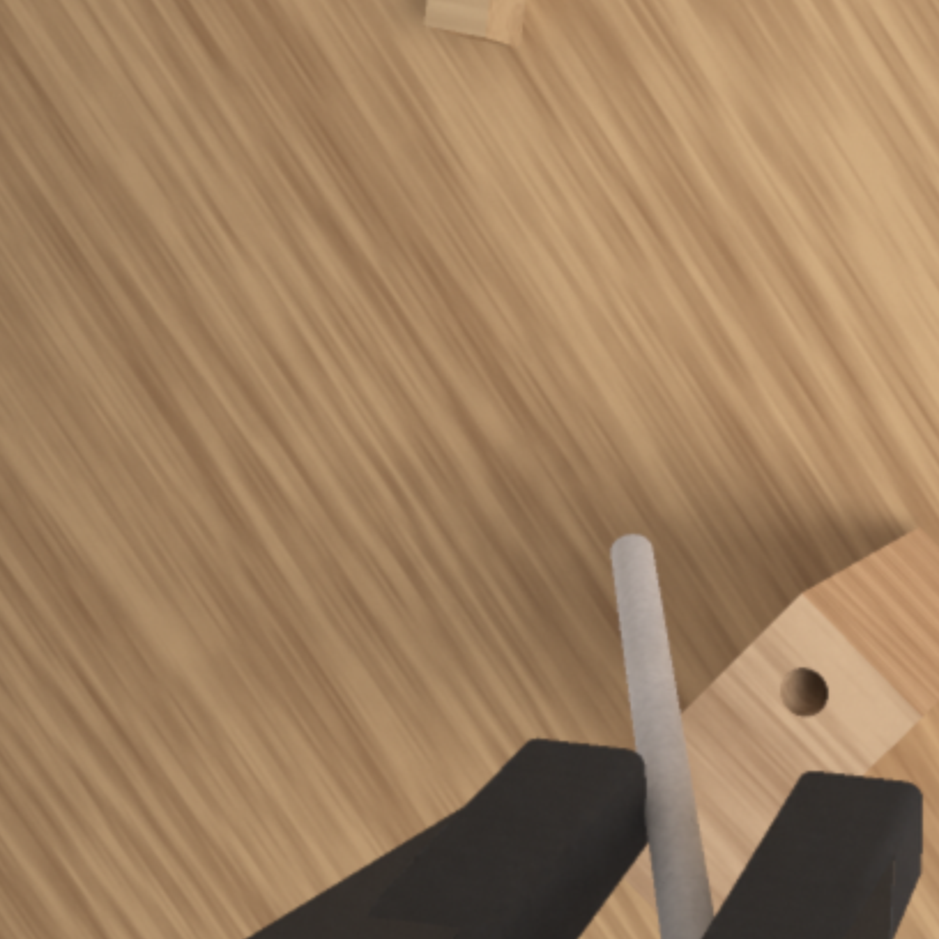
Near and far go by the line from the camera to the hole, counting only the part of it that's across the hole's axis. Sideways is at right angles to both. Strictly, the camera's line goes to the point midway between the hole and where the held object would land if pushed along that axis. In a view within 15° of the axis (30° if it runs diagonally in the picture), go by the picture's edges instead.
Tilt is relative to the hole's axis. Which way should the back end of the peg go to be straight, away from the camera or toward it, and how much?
Away from the camera, 14 degrees.

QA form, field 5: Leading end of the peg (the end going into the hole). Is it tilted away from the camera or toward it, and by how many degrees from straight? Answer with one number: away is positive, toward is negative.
14°

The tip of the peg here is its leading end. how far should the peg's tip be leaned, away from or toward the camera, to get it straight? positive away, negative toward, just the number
-14°

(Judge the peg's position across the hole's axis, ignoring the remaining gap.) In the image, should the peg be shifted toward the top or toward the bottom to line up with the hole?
Toward the bottom

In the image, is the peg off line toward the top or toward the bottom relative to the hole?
Toward the top

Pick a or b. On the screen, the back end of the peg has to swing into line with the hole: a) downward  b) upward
b

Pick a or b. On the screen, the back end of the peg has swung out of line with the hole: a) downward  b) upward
a

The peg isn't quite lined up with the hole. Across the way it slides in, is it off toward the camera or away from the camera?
away

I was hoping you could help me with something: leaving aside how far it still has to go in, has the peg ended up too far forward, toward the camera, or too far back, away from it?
back
